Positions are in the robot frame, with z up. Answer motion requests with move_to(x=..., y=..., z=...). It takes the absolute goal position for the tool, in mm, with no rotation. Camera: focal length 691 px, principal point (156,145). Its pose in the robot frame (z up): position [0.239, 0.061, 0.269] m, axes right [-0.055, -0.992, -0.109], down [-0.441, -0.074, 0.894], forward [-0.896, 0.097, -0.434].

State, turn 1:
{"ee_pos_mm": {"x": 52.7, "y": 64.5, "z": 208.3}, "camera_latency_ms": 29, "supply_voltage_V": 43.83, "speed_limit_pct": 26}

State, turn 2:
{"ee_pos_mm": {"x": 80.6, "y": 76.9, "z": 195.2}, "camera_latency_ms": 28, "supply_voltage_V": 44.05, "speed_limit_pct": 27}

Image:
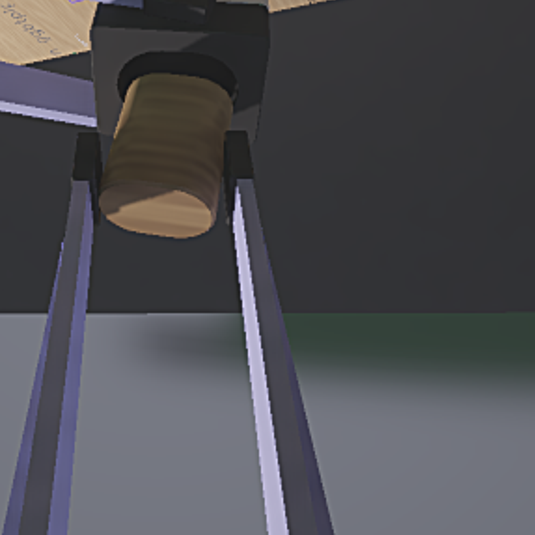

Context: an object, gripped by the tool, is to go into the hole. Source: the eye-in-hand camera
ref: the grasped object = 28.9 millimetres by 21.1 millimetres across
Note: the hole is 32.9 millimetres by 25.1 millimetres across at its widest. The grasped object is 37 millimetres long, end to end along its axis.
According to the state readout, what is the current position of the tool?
{"x": 80.6, "y": 76.9, "z": 195.2}

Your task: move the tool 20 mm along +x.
move_to(x=100.6, y=76.9, z=195.2)

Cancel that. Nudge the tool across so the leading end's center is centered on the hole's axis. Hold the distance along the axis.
move_to(x=83.0, y=77.8, z=194.3)

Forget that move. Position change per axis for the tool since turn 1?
{"x": 27.9, "y": 12.4, "z": -13.1}
